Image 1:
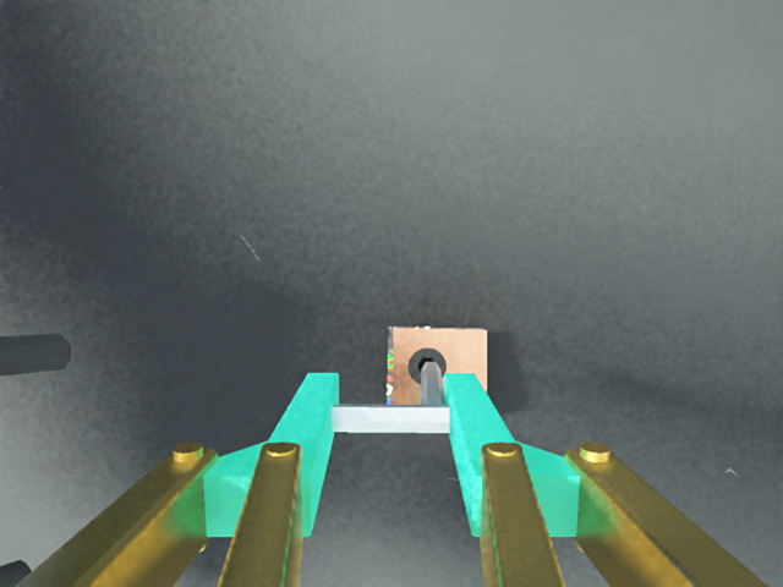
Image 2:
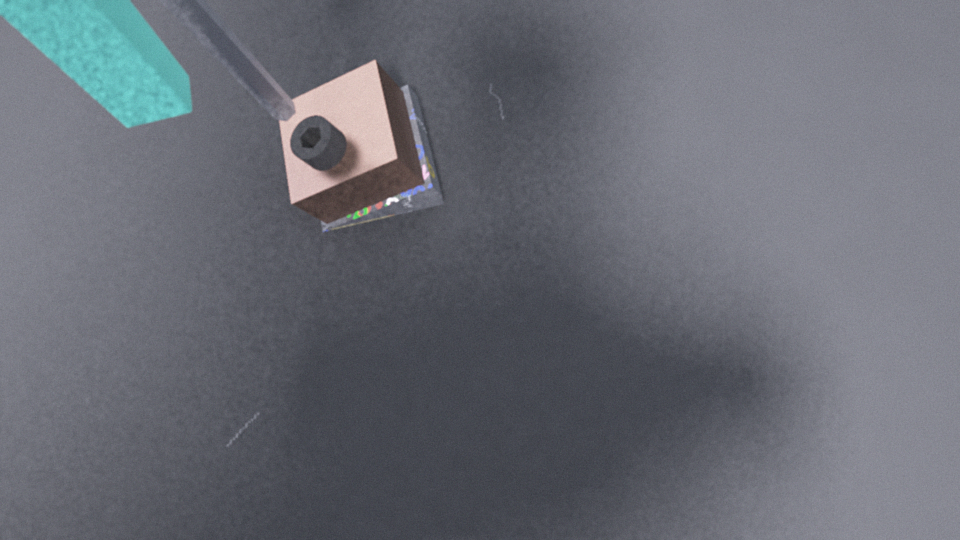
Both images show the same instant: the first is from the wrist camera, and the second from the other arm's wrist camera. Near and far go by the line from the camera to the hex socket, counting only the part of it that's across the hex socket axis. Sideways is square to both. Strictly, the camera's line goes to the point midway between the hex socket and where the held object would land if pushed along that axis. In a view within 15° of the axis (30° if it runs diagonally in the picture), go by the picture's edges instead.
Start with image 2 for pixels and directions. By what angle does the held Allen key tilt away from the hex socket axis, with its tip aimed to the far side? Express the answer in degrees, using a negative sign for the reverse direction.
8
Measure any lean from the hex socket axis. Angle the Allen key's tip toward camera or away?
toward
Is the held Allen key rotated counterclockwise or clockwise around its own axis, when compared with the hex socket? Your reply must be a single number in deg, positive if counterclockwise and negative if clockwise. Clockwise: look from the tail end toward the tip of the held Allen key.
1
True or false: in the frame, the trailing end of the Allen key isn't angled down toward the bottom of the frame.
True
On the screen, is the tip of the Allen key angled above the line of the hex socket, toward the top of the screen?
No
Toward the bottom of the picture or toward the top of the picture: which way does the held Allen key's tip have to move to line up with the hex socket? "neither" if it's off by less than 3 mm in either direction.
neither
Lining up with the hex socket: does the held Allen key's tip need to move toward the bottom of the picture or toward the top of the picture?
down
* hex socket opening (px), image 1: [427, 366]
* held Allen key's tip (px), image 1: [430, 370]
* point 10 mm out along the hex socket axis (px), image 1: [429, 366]
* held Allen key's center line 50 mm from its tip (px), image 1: [433, 405]
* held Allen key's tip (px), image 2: [285, 111]
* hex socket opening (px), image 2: [310, 136]
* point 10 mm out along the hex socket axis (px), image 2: [285, 118]
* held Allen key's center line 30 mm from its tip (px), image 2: [213, 33]
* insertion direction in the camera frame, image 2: [0.33, 0.27, 0.90]
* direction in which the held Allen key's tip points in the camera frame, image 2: [0.16, 0.28, 0.95]
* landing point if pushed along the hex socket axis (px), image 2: [313, 133]
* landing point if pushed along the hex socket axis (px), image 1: [428, 370]
